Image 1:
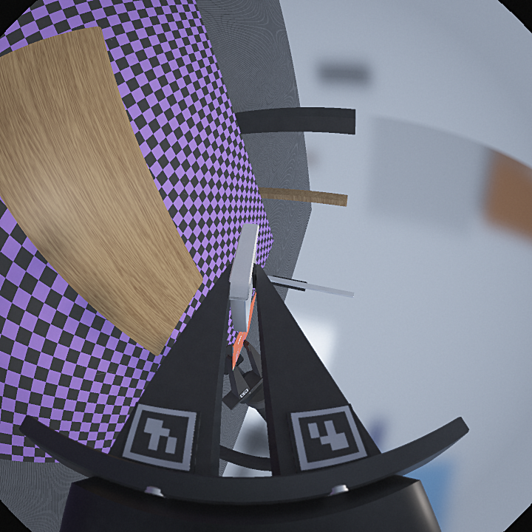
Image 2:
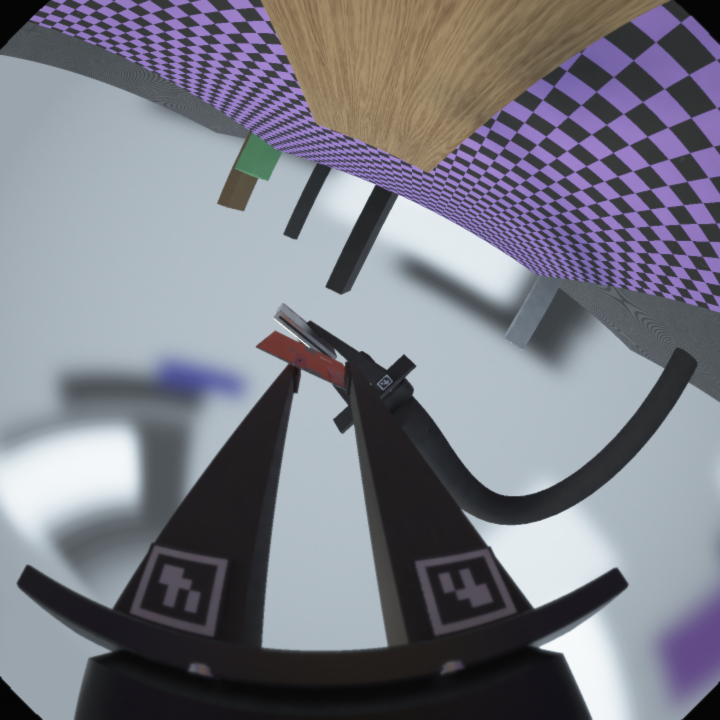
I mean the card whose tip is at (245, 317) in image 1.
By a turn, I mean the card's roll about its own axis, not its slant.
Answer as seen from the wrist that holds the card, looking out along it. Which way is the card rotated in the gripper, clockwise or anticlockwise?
Clockwise

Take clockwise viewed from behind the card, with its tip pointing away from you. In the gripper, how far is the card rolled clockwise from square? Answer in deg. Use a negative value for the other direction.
+24

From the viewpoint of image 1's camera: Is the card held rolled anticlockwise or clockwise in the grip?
Anticlockwise
